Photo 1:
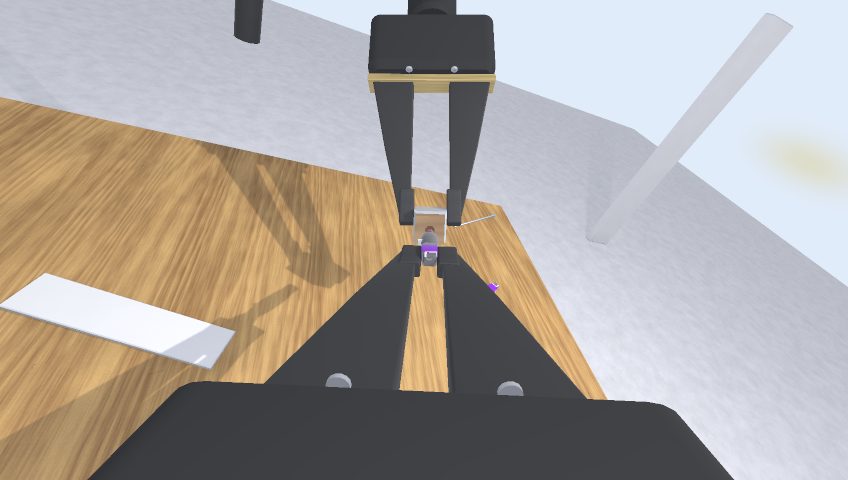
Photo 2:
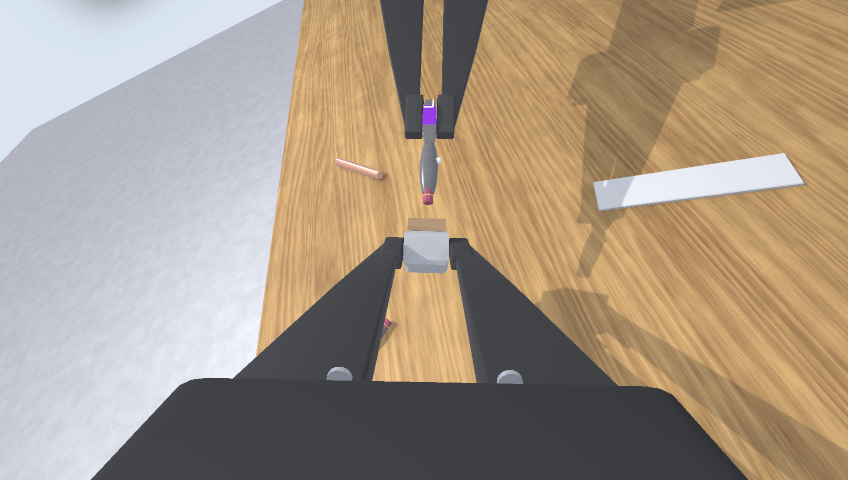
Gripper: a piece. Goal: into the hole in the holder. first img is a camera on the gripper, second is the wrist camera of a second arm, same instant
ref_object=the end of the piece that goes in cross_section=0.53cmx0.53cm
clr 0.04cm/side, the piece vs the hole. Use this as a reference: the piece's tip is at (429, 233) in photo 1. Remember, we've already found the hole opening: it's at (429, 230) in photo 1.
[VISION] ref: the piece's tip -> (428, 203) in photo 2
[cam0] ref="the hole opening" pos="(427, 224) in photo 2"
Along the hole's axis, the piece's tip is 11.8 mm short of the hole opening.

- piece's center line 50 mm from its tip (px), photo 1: (429, 254)
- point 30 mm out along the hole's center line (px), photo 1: (429, 244)
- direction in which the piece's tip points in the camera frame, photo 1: [0.02, -0.26, 0.97]
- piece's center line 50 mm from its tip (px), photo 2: (429, 119)
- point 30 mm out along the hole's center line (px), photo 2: (428, 174)
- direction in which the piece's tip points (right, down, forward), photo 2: [-0.02, 0.98, -0.21]
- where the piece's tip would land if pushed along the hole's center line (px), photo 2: (427, 224)
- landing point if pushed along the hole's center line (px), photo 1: (429, 228)

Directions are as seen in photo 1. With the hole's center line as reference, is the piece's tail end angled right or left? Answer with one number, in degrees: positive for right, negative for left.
0

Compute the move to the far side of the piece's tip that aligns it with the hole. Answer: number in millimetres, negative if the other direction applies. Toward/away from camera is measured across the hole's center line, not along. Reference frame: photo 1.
1

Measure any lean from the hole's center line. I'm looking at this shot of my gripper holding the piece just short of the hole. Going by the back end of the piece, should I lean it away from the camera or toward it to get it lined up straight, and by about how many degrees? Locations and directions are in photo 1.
Away from the camera, 4°

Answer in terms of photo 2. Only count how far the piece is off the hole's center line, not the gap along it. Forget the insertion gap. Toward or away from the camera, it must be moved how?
Away from the camera

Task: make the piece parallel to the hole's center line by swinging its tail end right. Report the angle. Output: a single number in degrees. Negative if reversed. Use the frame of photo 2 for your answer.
1

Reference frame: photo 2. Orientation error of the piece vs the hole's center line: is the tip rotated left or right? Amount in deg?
right, 1°
